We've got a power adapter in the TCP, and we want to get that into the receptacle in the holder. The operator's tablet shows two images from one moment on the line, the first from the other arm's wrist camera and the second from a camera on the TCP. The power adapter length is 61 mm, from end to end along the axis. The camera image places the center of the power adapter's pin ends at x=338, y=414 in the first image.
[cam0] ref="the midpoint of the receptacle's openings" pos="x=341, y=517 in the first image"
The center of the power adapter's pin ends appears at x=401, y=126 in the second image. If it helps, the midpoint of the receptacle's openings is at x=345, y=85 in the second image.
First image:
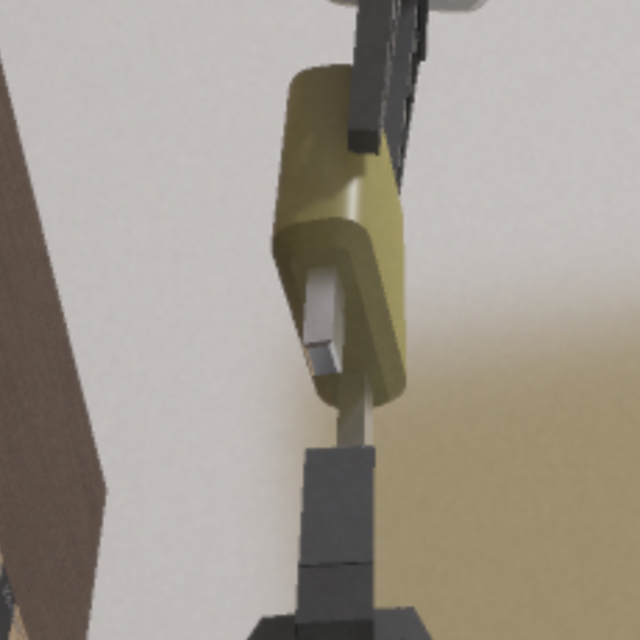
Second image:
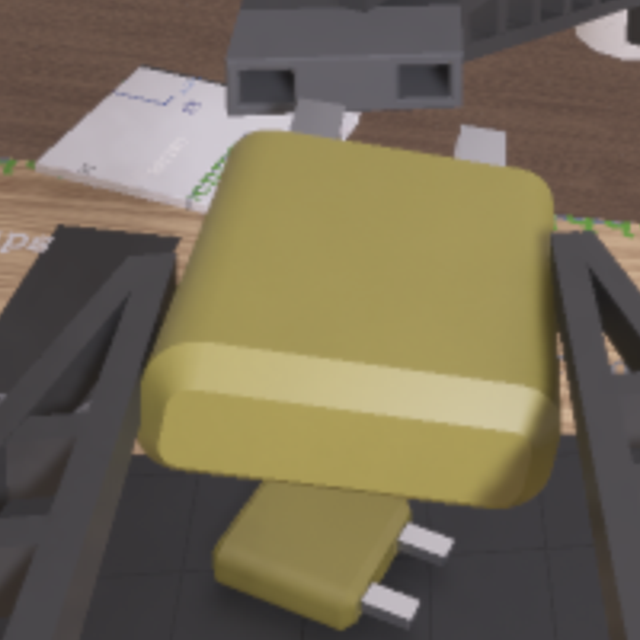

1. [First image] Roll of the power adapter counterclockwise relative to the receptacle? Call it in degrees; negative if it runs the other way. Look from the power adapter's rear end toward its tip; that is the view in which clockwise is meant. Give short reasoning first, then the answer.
Across its tip, its midline runs from x=324, y=416 to x=353, y=411
Matched to the receptacle, that would run from x=324, y=414 to x=353, y=413
So it's rolled about 11° clockwise
Final answer: -11
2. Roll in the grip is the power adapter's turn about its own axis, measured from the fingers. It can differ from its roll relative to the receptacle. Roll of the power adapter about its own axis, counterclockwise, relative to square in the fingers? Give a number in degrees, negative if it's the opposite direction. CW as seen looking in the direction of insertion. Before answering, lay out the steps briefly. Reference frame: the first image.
Across its tip, its midline runs from x=324, y=416 to x=353, y=411
Square in the fingers, that would run from x=324, y=414 to x=353, y=413
So it's rolled about 11° clockwise
Final answer: -11
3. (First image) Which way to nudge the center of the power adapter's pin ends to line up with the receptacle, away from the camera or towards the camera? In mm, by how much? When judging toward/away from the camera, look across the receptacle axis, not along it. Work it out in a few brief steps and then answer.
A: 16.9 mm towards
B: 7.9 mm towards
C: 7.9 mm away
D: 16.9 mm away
The first image: tip at x=338, y=414, receptacle at x=341, y=517
The second image: tip at x=401, y=126, receptacle at x=345, y=85
Let g be the gap along the axis, d the offset away from the first image's camera, and s the offset to the right in the first image
s ≈ -0.8 mm
In the first image it looks 13.8 mm out along the axis: 0.84 g - 0.54 d = 13.8
In the second image it looks 7.9 mm across the axis (right is positive): -0.99 d - 0.12 s = 7.9
Solving: g = 11.4 mm, d = -7.9 mm
Final answer: C
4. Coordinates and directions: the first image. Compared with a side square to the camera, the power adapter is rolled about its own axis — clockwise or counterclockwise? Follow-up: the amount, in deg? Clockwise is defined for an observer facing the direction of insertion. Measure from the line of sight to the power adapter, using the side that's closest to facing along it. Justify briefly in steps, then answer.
Across its tip, its midline runs from x=324, y=416 to x=353, y=411
Square to the camera, that would run from x=324, y=414 to x=353, y=414
So it's rolled about 13° clockwise
Final answer: 13° clockwise
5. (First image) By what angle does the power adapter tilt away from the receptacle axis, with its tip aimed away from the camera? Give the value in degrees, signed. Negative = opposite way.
-4
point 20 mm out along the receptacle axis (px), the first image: x=345, y=398
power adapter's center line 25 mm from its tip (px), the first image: x=343, y=289
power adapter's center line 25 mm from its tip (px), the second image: x=384, y=231
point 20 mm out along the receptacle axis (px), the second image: x=338, y=158
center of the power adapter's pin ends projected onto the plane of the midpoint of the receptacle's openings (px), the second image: x=402, y=87
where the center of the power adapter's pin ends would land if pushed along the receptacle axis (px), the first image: x=336, y=484
